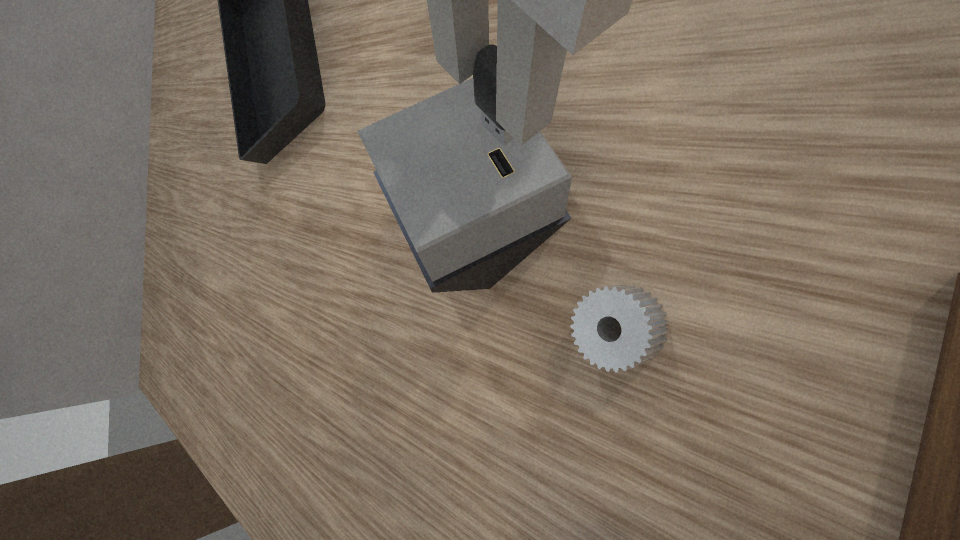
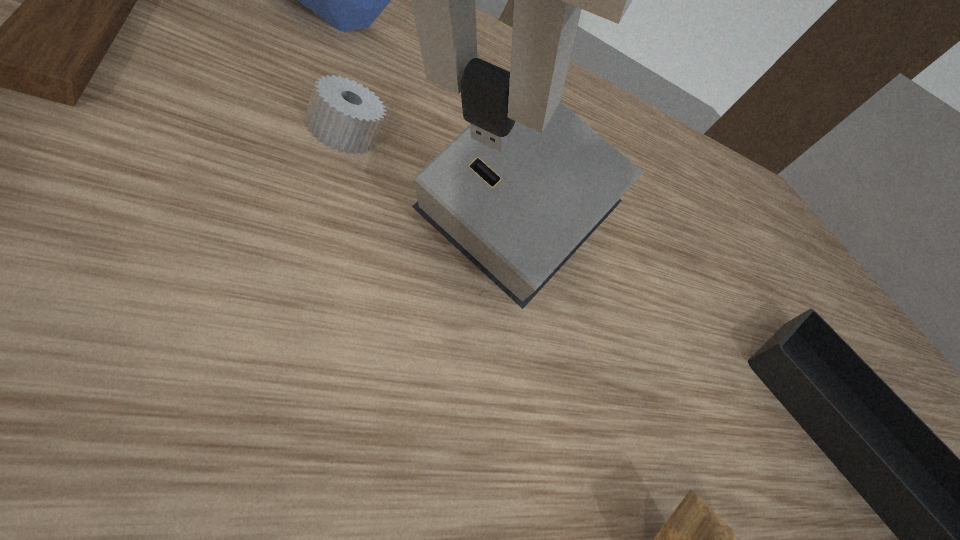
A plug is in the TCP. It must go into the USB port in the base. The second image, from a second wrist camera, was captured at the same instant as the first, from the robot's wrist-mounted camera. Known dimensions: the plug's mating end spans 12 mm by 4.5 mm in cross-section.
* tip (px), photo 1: (497, 131)
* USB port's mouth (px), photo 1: (500, 162)
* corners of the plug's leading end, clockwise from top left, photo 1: (480, 123), (490, 116), (513, 139), (503, 146)
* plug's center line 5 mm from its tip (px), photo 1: (497, 122)
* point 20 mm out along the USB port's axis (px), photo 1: (498, 129)
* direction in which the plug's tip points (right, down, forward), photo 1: [0.04, 0.26, 0.96]
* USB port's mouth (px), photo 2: (485, 172)
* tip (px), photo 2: (489, 140)
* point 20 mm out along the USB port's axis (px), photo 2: (489, 148)
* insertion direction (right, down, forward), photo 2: [-0.05, 0.19, 0.98]
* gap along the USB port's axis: 21.6 mm
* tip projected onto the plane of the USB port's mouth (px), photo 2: (484, 167)
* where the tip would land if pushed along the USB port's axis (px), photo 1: (499, 167)

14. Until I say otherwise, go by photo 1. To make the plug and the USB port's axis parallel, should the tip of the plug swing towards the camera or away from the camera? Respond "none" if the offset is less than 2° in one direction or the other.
towards

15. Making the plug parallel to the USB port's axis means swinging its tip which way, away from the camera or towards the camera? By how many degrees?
6° towards

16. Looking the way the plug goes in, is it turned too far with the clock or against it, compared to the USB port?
Against it

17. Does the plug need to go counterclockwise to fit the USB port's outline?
No

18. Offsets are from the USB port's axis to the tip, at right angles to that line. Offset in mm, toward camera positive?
2.1 mm

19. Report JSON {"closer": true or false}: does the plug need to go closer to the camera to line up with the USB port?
{"closer": false}

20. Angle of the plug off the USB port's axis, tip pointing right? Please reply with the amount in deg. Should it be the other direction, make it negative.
-3
